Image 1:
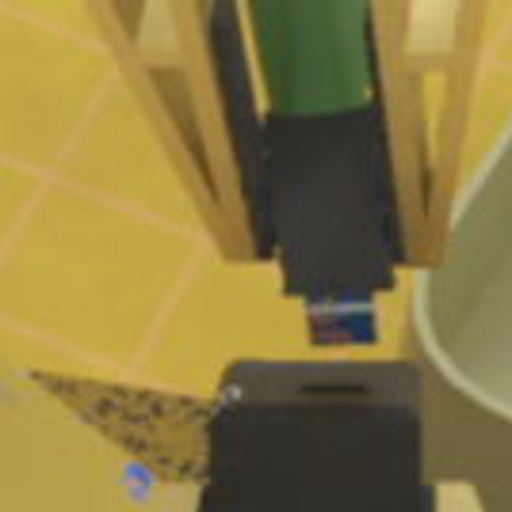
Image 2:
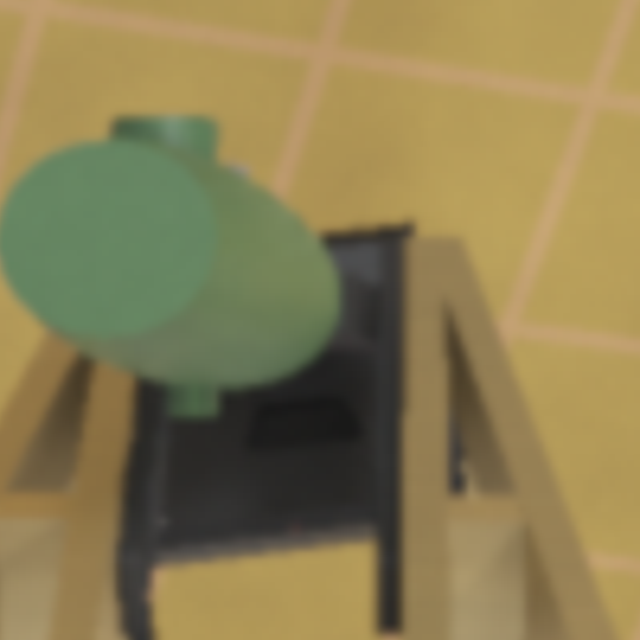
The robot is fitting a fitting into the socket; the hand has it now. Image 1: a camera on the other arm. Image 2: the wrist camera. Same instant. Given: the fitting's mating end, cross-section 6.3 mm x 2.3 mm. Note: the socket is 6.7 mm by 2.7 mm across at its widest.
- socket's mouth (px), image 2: [302, 422]
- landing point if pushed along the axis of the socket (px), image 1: [345, 373]
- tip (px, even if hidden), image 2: [306, 324]
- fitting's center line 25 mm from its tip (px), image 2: [243, 297]
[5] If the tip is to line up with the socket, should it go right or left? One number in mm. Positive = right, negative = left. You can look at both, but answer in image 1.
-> -1.0
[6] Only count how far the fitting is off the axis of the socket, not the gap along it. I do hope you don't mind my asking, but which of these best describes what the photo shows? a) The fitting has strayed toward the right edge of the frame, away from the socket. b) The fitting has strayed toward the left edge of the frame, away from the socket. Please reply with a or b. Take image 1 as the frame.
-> a
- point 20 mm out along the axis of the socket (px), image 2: [291, 384]
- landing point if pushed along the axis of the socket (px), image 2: [307, 330]
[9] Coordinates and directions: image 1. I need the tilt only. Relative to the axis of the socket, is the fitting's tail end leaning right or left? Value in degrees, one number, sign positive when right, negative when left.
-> -6.0
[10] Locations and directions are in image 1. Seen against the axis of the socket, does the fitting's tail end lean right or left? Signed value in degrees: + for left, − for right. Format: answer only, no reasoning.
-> 6.0
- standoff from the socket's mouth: 2.9 mm
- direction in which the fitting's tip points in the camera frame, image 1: [0.10, 0.92, 0.38]
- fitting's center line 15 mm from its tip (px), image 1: [327, 179]
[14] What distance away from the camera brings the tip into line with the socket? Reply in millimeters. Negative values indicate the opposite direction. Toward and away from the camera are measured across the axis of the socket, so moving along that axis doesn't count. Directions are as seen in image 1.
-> -5.1
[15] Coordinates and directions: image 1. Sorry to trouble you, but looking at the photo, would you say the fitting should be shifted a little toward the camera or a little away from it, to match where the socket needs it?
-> toward
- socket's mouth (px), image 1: [334, 388]
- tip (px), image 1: [345, 342]
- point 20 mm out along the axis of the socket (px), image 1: [333, 162]
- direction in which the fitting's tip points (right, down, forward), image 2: [0.07, 0.08, 0.99]
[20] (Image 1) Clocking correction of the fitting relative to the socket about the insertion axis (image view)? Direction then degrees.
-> CCW 7.4 deg
